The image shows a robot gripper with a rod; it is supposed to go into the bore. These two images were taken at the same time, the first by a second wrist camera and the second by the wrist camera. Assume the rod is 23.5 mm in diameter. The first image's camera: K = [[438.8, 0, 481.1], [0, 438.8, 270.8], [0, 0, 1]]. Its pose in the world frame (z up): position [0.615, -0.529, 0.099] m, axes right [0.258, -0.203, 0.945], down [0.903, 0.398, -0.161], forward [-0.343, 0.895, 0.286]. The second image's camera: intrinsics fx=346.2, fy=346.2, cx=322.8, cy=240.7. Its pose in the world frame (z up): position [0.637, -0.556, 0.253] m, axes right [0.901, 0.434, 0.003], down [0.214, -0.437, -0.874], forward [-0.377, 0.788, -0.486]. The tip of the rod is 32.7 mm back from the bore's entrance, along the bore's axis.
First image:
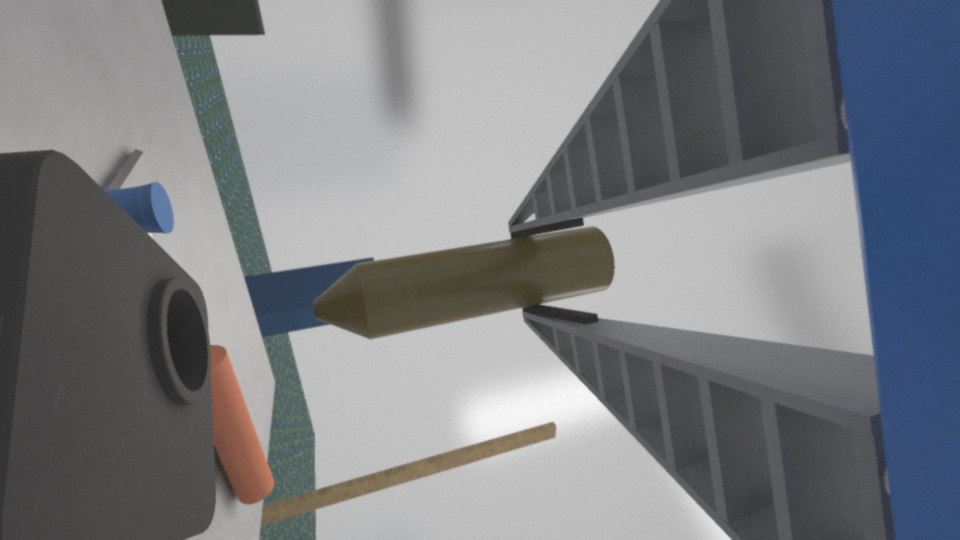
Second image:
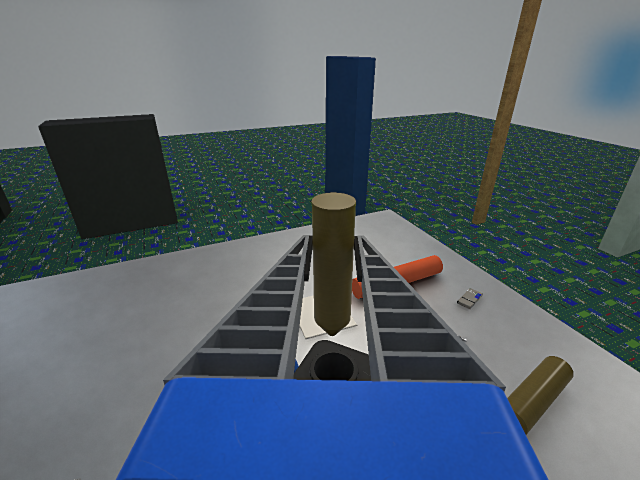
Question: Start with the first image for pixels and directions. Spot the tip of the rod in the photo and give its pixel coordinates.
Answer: [314, 310]
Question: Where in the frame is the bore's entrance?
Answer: [189, 339]
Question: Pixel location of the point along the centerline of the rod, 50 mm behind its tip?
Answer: [475, 280]
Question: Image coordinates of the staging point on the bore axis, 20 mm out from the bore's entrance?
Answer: [268, 325]
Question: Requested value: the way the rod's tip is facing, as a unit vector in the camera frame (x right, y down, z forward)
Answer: [-0.94, 0.17, -0.29]
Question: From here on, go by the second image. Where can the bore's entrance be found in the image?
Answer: [334, 367]
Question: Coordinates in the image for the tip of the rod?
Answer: [332, 333]
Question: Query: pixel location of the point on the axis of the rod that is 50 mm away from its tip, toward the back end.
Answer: [332, 270]
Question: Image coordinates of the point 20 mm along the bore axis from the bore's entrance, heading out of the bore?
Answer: [334, 347]
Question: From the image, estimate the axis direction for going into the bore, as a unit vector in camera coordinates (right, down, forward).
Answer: [0.00, 0.87, 0.49]
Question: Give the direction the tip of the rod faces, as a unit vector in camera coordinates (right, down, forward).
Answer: [0.00, 0.87, 0.49]
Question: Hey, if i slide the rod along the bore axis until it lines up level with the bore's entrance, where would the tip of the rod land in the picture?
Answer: [331, 367]
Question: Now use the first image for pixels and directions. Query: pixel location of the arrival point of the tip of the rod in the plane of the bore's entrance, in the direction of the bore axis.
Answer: [188, 332]
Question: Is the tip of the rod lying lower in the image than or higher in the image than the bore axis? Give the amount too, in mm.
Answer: Higher, 1.8 mm
